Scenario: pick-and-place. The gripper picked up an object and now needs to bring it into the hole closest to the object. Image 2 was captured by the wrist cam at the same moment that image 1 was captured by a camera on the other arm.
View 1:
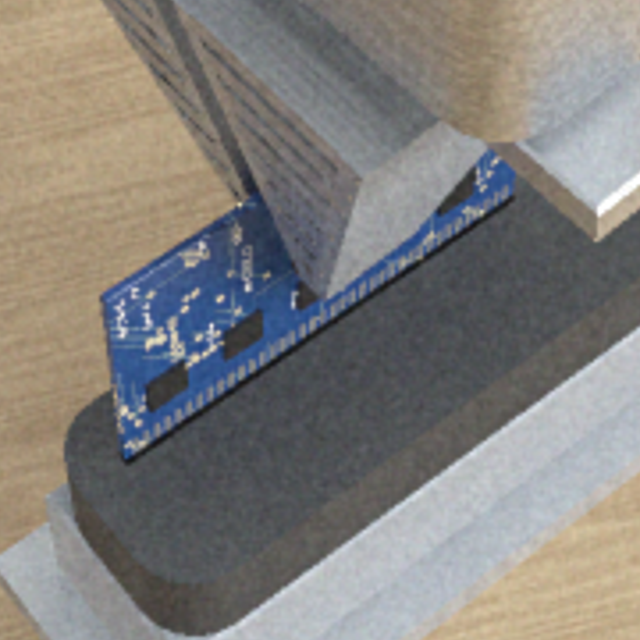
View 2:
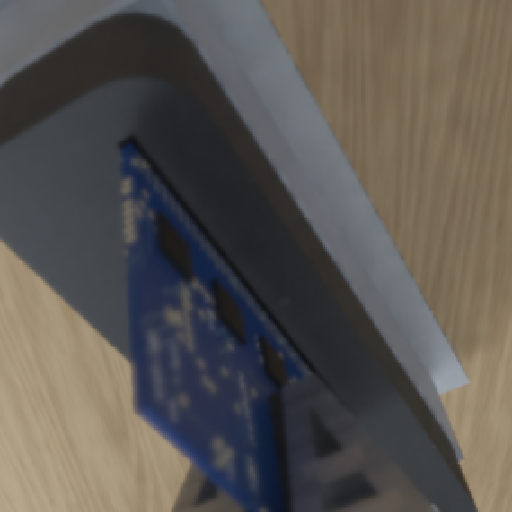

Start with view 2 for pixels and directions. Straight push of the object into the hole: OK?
Yes. It's lined up and straight, so guide it straight in.
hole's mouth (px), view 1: x=325, y=321
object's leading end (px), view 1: x=323, y=318
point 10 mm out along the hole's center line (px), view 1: x=326, y=286
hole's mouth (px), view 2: x=260, y=310
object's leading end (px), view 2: x=261, y=315
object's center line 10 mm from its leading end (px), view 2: x=271, y=362
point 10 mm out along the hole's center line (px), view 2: x=271, y=357
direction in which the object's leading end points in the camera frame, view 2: [-0.08, -0.70, 0.71]
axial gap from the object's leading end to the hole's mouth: 1.3 mm
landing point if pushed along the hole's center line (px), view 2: x=259, y=309
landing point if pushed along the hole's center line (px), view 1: x=323, y=322
